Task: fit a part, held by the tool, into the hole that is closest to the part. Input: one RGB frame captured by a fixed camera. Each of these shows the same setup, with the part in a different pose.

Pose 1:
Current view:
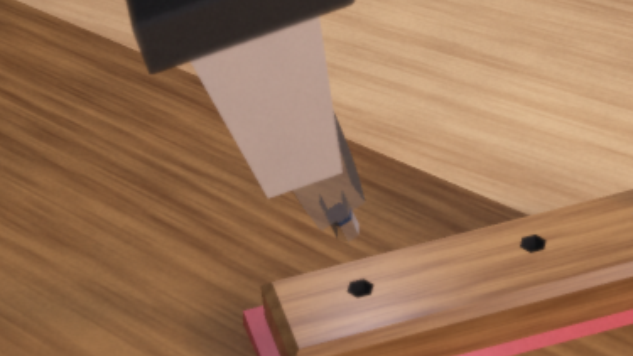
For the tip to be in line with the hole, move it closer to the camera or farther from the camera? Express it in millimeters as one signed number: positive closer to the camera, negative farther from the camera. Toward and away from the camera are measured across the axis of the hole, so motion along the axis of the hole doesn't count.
0.6
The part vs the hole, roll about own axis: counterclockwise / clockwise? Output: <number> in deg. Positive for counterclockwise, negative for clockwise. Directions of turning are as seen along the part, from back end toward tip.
10.5
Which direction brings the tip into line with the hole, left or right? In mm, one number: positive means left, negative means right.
-1.1
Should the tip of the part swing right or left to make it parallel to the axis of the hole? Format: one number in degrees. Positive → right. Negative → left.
-13.6
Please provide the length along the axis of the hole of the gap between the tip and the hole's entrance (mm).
11.6 mm

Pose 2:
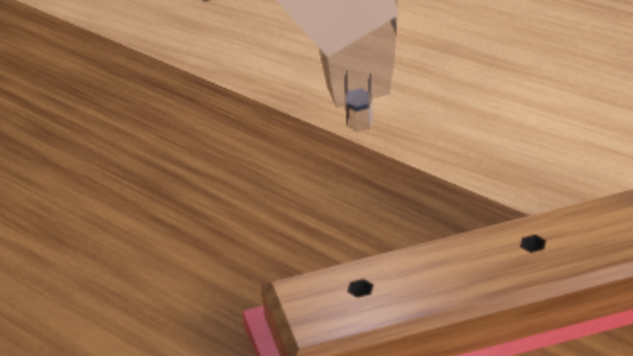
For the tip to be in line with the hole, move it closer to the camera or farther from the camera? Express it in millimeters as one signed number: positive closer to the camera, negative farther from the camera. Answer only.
1.8
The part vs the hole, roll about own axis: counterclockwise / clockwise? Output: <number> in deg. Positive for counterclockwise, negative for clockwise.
0.0
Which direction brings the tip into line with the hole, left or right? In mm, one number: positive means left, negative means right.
1.8
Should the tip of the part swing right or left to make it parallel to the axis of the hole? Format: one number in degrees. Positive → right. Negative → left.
1.4
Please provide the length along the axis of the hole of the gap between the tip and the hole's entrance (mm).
31.8 mm

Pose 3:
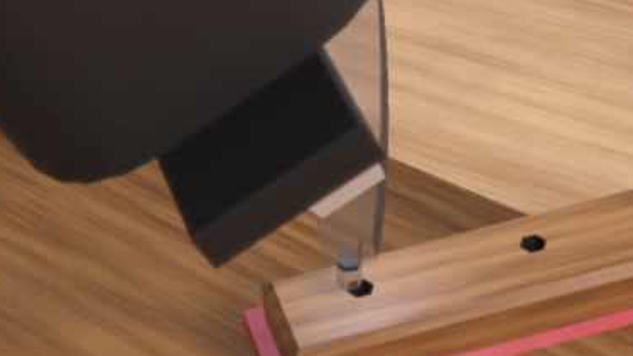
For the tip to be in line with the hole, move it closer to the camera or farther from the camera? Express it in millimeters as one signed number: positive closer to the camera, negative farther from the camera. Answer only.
-0.5
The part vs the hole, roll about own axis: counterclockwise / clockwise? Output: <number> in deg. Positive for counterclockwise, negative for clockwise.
-6.7
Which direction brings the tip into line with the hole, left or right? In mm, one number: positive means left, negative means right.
-1.7
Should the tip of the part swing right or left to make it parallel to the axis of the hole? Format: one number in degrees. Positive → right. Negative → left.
3.4
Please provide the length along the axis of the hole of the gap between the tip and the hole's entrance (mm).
1.8 mm

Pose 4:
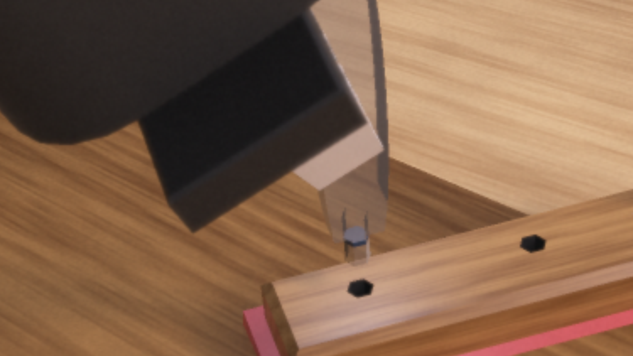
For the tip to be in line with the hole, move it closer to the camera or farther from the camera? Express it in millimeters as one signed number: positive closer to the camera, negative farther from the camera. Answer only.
0.0
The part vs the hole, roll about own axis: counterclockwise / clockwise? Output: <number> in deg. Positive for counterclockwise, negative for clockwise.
0.0
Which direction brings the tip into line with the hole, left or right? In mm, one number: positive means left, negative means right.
0.0
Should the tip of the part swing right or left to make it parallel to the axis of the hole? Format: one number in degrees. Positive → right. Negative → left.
0.0
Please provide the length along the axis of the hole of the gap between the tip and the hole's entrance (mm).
6.4 mm

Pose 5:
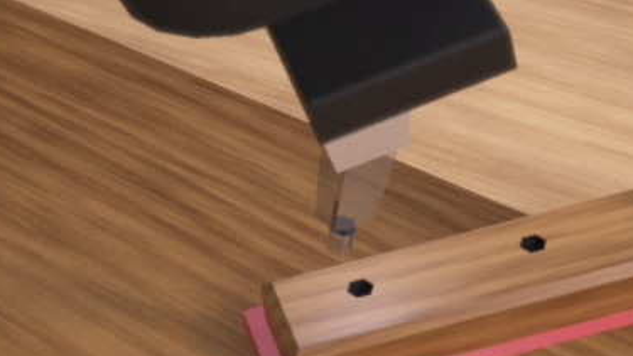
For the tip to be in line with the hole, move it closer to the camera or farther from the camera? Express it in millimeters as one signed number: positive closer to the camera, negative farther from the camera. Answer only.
-0.7
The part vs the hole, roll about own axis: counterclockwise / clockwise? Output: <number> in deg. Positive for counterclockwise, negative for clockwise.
23.3
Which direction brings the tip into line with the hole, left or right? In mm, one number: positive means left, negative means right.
-3.0
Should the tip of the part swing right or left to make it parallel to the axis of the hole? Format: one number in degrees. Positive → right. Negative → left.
13.9
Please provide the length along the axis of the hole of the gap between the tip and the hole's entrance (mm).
9.5 mm

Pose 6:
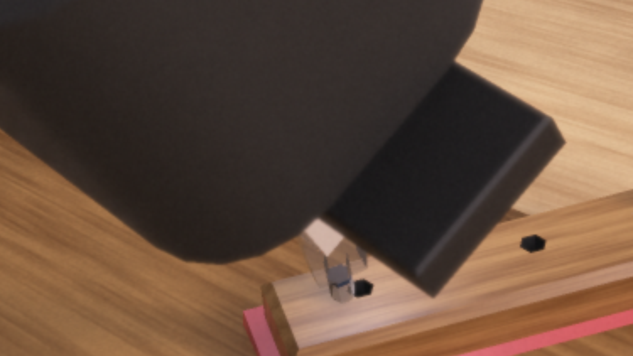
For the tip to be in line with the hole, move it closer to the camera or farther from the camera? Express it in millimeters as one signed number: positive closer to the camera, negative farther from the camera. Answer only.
-1.5
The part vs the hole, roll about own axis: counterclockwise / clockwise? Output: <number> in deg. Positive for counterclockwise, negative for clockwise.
4.6
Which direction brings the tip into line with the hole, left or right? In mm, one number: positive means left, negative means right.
-2.8
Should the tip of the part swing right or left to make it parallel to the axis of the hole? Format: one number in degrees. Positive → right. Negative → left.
-4.2
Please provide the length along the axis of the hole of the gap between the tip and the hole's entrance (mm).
0.5 mm

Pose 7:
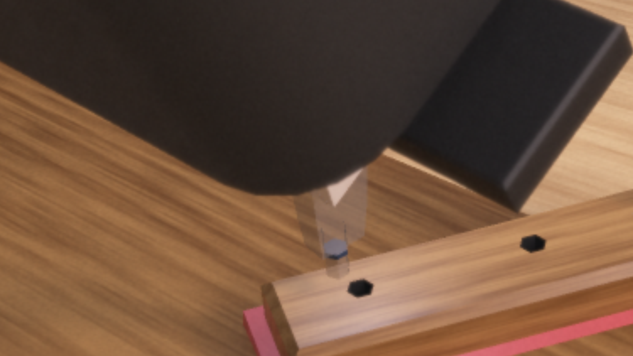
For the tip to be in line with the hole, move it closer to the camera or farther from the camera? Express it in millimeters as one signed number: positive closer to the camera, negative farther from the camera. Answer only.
-1.0
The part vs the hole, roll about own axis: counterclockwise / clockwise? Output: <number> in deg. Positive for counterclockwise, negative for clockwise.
21.5
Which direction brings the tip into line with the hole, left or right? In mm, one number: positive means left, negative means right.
-3.4
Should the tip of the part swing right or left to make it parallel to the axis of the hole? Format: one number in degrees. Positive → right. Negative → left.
0.0
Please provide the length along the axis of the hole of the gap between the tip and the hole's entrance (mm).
5.0 mm

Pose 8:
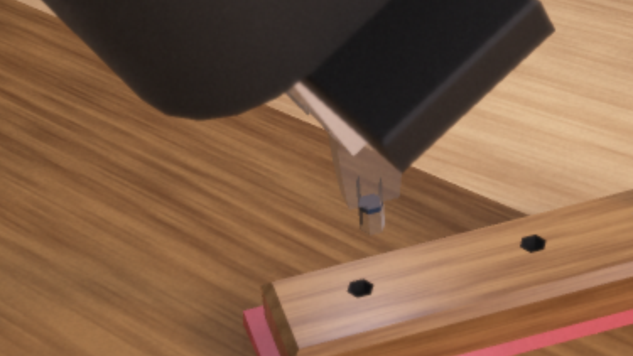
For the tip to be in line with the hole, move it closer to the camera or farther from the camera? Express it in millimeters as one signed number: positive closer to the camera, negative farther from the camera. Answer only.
2.6
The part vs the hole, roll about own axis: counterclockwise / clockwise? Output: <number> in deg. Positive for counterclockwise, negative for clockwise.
0.0
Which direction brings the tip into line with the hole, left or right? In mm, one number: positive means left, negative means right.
2.7
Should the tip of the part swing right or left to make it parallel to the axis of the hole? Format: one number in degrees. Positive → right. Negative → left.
-0.5
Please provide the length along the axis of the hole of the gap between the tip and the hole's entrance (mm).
10.3 mm
